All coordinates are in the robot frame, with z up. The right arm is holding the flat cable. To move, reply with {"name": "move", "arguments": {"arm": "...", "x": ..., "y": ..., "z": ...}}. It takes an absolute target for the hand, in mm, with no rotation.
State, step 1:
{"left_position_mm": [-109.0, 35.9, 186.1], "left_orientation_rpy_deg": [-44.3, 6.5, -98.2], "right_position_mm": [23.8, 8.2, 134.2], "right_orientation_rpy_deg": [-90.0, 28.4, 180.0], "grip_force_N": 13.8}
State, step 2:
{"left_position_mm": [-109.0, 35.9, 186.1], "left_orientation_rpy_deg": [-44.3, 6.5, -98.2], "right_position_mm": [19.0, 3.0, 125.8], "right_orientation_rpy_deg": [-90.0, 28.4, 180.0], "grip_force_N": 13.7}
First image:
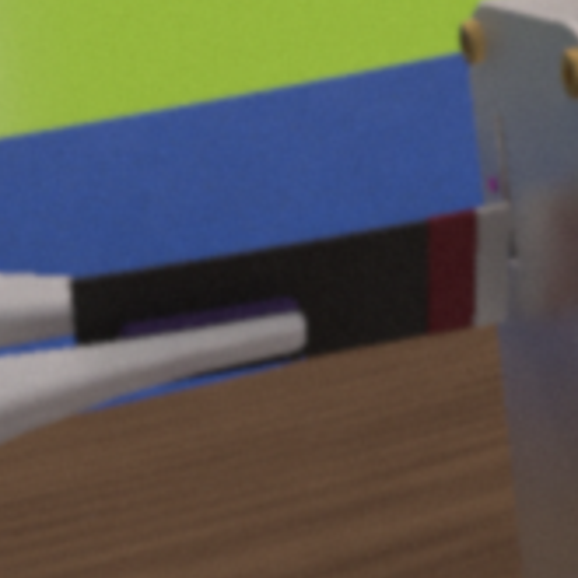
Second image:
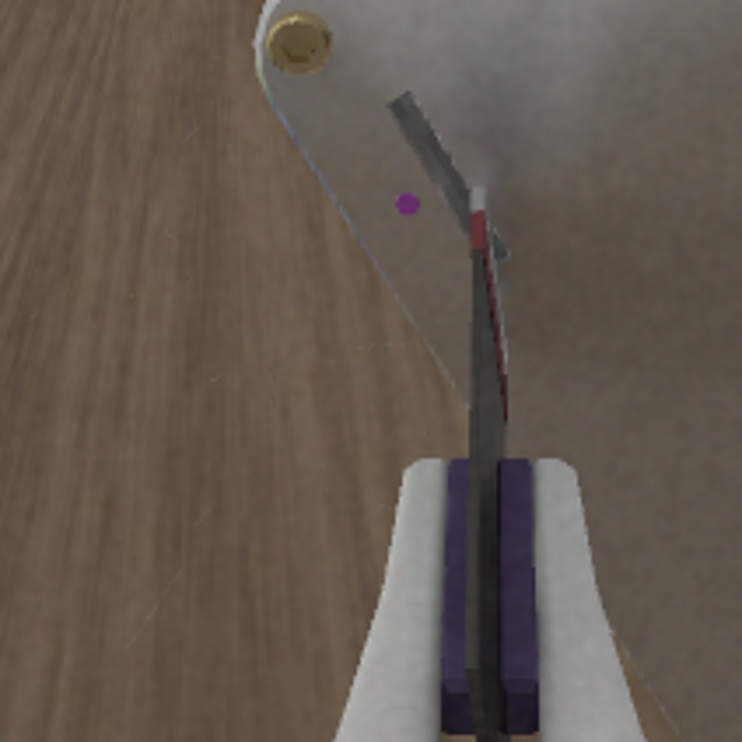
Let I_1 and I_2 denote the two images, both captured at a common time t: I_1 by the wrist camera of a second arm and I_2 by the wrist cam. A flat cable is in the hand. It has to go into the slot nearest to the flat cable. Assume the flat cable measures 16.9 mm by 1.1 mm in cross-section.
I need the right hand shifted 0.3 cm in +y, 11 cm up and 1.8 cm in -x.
{"name": "move", "arguments": {"arm": "right", "x": 1.0, "y": 6.0, "z": 235.8}}
